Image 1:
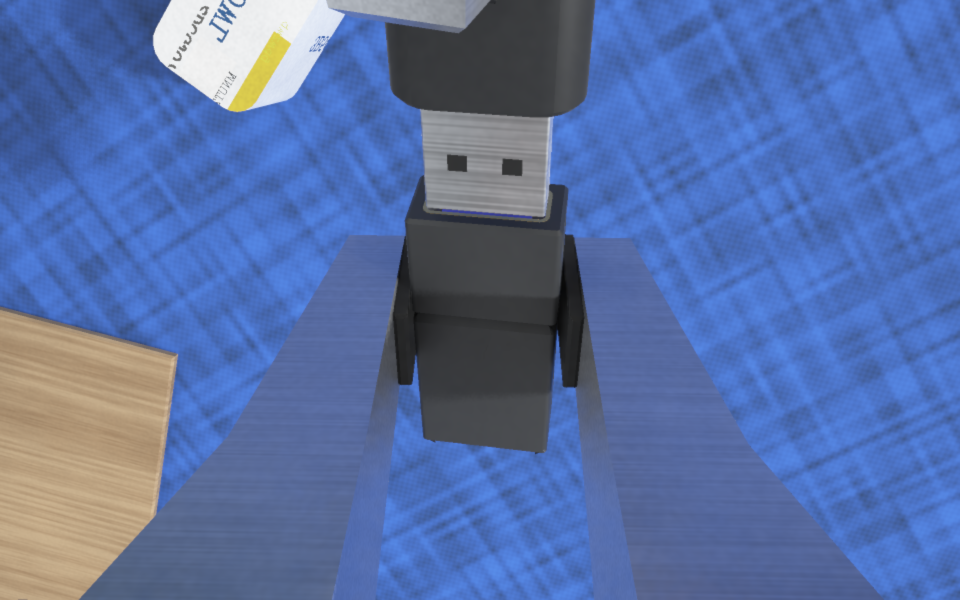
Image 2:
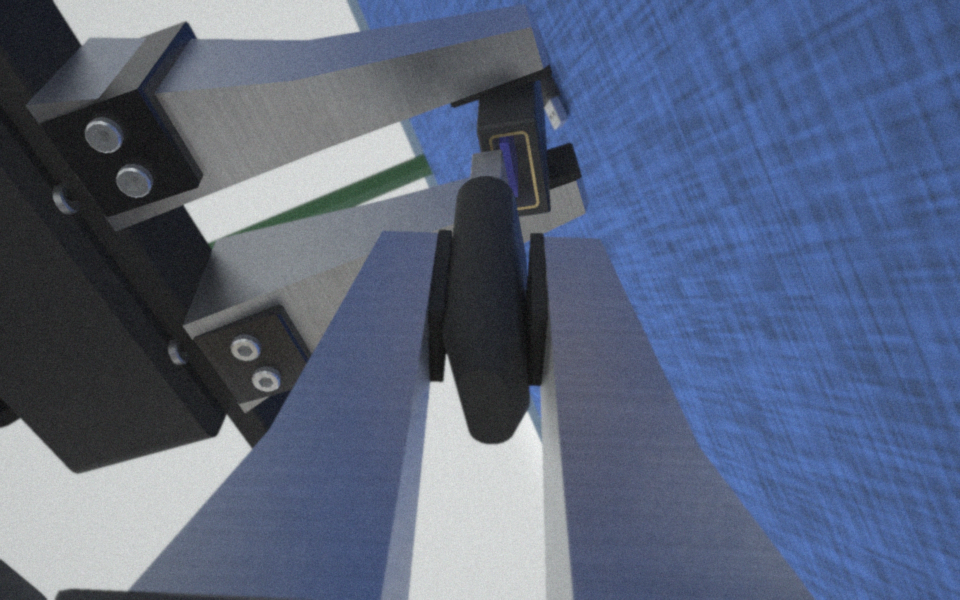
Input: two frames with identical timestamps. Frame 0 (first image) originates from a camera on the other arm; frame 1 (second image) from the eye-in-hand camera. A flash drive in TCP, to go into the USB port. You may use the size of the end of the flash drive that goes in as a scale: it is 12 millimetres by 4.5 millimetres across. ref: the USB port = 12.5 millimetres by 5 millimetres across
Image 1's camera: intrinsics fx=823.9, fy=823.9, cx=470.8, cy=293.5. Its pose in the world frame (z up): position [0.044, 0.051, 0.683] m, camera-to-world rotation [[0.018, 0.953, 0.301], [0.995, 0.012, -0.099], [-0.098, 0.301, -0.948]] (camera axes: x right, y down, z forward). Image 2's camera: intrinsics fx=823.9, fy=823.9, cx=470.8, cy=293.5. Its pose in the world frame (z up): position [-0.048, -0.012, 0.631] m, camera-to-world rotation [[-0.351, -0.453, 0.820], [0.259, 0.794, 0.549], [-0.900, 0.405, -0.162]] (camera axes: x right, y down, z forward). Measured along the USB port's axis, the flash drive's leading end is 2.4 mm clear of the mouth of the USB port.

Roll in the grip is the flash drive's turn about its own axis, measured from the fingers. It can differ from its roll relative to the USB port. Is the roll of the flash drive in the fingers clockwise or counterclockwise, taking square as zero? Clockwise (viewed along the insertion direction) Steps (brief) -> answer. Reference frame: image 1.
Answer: Across its tip, its midline runs from (429, 196) to (547, 205)
Square in the fingers, that would run from (433, 189) to (544, 212)
So it's rolled about 12° counterclockwise
So: Counterclockwise

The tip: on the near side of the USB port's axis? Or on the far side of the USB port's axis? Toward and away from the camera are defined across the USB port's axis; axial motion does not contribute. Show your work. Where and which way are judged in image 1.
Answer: Image 1: tip at (487, 200), USB port at (488, 201)
Image 2: tip at (494, 185), USB port at (514, 172)
Let g be the gap along the axis, d the offset away from image 1's camera, and s the offset to the right in image 1
s ≈ 0.0 mm
In image 1 it looks 0.0 mm out along the axis: 0.81 g + 0.58 d = 0.0
In image 2 it looks -3.1 mm across the axis (right is positive): 0.96 d + 0.29 s = -3.1
Solving: g = 2.3 mm, d = -3.2 mm
So: Near side

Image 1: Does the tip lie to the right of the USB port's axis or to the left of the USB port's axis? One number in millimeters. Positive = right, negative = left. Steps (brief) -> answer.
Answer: Tip at (487, 200), USB port at (488, 201)
Gap along the axis ≈ 2.4 mm
Pushed straight in, it lands at (487, 219)
Its miss has a component of 0.4 px left
Scale that way ≈ 9.55 px/mm
Offset = 0.4 / 9.55 = 0.0 mm
So: 0.0

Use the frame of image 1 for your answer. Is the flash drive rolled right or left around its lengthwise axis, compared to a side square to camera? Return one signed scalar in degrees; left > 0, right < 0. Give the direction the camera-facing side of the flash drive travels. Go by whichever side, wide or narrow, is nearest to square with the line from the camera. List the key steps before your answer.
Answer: Across its tip, its midline runs from (429, 196) to (547, 205)
Square to the camera, that would run from (428, 200) to (547, 200)
So it's rolled about 8° left
So: +8
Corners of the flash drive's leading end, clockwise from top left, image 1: (433, 183), (548, 192), (545, 218), (425, 209)
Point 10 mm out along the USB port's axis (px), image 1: (488, 117)
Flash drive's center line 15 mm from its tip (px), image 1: (487, 63)
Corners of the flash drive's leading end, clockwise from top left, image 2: (471, 153), (502, 148), (515, 217), (486, 221)
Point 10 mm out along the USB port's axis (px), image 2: (514, 207)
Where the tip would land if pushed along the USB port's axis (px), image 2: (494, 177)
